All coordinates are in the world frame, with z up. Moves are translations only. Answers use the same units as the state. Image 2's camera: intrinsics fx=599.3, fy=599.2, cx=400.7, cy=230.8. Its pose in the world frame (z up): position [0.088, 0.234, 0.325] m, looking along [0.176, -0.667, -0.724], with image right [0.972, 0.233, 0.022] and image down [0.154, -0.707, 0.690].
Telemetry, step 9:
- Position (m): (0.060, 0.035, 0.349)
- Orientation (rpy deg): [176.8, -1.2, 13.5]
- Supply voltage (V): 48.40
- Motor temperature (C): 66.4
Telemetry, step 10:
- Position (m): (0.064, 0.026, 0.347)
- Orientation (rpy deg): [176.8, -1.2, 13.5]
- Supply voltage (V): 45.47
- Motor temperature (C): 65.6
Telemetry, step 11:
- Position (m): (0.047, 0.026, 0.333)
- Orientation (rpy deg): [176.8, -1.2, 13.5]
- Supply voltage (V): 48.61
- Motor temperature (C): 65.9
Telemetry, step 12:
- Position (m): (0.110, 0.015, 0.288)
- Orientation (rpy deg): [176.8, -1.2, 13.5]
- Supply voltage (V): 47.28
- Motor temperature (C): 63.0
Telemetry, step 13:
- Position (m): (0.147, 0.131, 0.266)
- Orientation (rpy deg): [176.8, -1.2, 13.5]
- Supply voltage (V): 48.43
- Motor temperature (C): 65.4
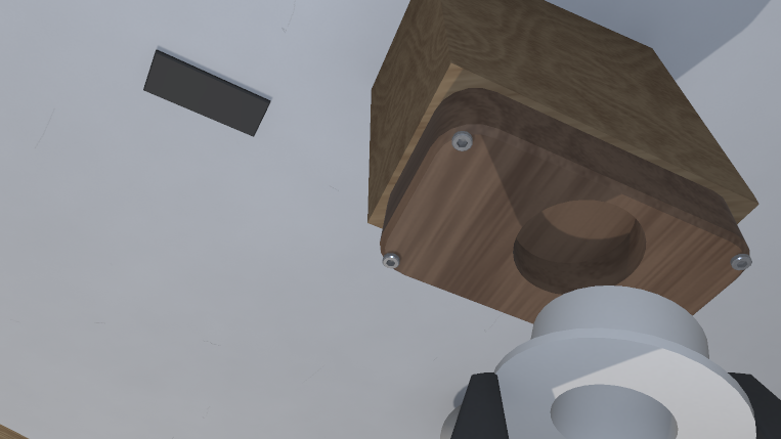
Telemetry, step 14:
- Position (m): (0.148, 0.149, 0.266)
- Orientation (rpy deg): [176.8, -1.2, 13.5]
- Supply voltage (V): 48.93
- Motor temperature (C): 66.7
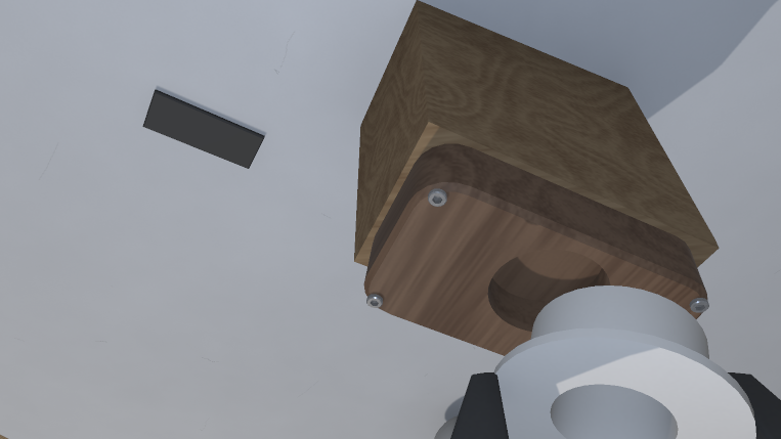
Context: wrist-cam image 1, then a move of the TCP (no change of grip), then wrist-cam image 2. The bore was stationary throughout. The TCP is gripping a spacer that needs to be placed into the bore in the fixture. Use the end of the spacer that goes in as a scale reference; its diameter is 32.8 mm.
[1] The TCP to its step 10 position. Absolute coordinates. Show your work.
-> Now at (0.148, 0.149, 0.266)
Move by (-0.084, -0.123, 0.081)
x: 0.148 - 0.084 = 0.064
y: 0.149 - 0.123 = 0.026
z: 0.266 + 0.081 = 0.347
Final answer: (0.064, 0.026, 0.347)
